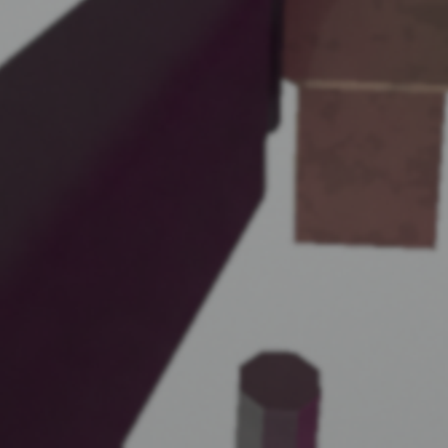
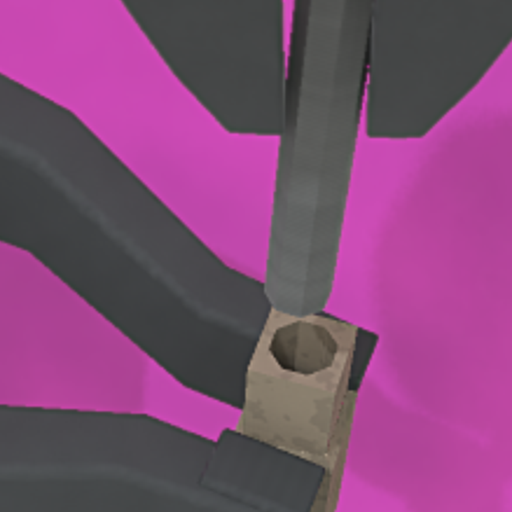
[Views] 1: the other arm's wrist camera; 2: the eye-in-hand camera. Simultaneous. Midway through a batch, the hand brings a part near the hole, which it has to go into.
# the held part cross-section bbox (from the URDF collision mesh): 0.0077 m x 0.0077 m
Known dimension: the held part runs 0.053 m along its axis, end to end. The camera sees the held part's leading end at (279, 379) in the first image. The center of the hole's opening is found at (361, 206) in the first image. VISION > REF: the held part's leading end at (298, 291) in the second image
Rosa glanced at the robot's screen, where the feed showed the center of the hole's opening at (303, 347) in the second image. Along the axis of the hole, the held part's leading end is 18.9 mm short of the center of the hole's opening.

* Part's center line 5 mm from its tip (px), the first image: (276, 422)
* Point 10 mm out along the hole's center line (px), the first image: (356, 300)
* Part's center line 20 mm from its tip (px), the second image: (313, 177)
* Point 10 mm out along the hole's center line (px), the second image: (309, 299)
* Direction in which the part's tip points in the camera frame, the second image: [-0.13, 0.65, 0.75]
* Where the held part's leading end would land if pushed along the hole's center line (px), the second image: (287, 385)
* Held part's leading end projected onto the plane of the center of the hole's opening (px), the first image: (285, 204)
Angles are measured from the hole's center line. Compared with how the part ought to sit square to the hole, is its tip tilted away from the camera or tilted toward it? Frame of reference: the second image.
Away from the camera
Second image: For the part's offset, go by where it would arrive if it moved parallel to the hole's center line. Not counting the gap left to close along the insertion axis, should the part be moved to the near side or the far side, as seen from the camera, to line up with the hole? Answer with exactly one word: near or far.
far
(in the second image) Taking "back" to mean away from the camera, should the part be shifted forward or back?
back
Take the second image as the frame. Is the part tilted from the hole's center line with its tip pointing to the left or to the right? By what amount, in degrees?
Left, 1 degree
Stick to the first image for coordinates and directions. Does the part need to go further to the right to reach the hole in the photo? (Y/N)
Y
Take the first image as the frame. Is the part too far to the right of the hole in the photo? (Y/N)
N
